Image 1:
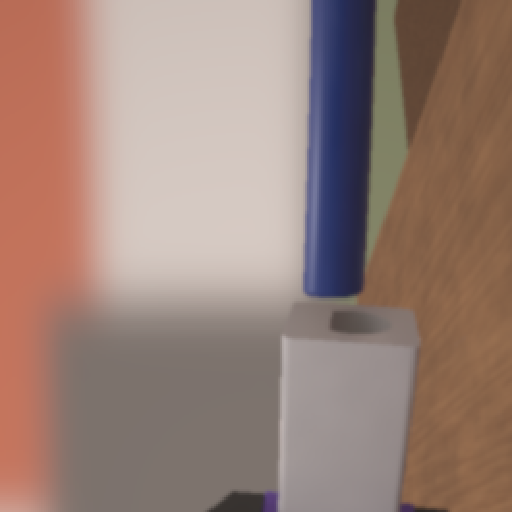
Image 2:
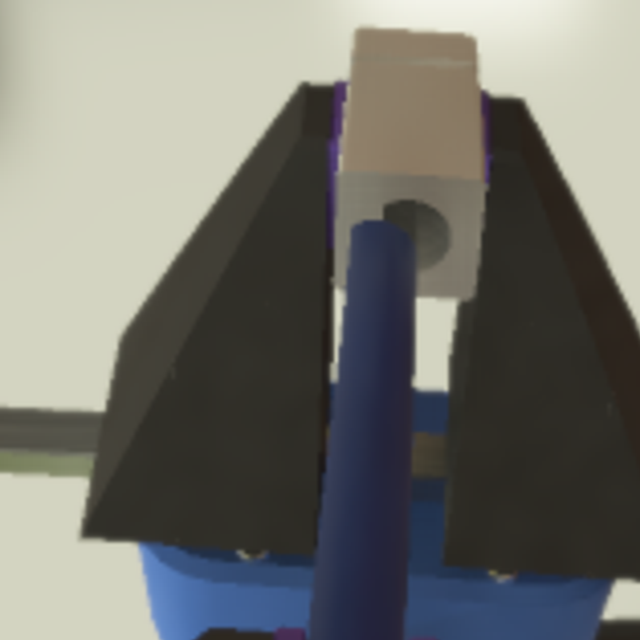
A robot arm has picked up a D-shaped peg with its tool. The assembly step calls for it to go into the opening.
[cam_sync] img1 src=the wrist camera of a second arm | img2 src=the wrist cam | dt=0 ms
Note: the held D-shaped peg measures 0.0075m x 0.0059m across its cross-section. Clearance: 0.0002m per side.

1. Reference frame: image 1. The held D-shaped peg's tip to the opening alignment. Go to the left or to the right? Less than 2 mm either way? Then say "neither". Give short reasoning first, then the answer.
Tip at (326, 292), opening at (352, 321)
Gap along the axis ≈ 3.0 mm
Pushed straight in, it lands at (324, 320)
Its miss has a component of 27.8 px to the left
Scale that way ≈ 9.84 px/mm
Offset = 27.8 / 9.84 = 2.8 mm
So: Right
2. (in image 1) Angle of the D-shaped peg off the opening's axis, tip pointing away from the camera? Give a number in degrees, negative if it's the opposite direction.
-4
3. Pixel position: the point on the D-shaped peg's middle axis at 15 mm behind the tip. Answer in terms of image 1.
(332, 143)
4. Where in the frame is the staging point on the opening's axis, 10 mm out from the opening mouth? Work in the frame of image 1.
(358, 225)
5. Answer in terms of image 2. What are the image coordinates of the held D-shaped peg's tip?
(375, 254)
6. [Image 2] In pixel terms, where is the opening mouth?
(407, 236)
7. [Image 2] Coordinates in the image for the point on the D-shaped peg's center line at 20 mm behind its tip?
(365, 381)
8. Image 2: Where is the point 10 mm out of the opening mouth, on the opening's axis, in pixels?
(405, 300)
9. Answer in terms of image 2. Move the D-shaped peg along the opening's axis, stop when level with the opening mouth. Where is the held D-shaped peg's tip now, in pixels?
(376, 236)
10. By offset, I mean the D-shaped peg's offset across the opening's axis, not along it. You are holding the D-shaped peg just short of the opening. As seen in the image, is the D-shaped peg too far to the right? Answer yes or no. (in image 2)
No
